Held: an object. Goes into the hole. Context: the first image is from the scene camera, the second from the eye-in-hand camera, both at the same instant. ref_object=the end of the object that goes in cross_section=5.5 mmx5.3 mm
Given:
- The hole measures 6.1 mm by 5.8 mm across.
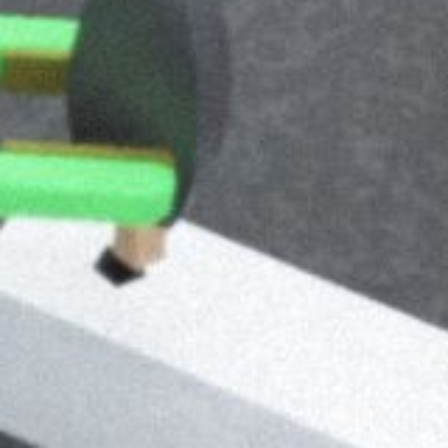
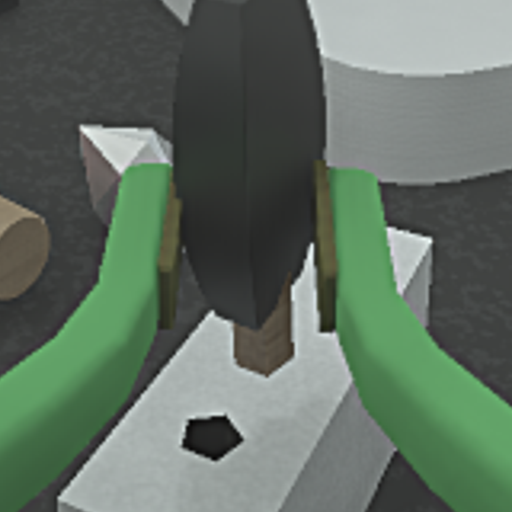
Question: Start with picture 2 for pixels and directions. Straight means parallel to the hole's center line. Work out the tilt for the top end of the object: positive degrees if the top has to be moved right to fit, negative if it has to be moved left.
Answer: +3.8°
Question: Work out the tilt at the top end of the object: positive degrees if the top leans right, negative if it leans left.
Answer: -3.8°
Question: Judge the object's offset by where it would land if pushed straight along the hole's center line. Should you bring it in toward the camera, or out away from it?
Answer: In toward the camera
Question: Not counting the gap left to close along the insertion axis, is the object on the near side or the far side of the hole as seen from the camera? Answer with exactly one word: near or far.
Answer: far
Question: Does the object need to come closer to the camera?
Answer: Yes.
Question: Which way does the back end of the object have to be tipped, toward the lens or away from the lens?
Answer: Away from the lens
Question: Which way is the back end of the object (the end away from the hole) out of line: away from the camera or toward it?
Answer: Toward it
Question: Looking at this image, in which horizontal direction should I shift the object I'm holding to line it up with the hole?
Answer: To the left.
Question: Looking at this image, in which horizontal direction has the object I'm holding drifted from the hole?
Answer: To the right.
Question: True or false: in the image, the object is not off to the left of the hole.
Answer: True
